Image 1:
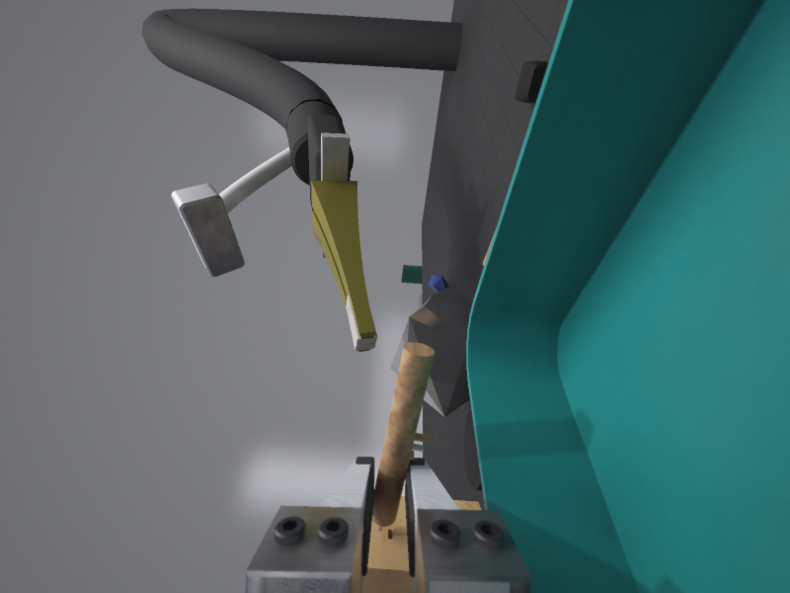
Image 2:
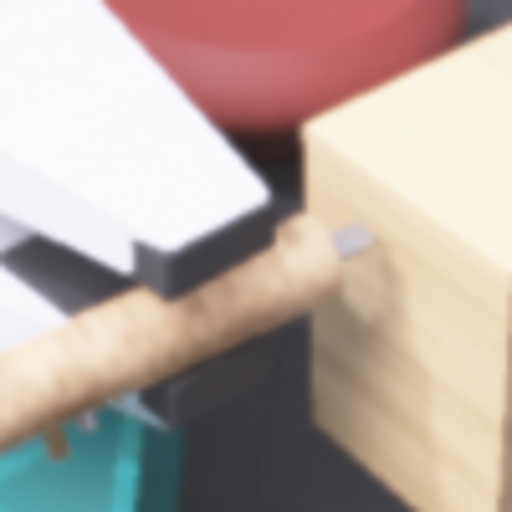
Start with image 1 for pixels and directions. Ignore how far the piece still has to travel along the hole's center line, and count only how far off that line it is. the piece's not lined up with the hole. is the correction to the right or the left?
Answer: to the right
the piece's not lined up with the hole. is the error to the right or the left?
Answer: to the left
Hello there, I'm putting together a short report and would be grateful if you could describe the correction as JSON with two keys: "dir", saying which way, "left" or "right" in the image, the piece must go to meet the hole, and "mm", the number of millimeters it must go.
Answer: {"dir": "right", "mm": 3.7}
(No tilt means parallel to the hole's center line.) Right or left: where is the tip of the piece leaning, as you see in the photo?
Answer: left
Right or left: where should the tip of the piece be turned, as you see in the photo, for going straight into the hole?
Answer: right
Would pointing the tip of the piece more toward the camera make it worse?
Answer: No
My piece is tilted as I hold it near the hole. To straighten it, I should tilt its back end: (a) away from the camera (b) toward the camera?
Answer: a
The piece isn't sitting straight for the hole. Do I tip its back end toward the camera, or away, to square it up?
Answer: Away
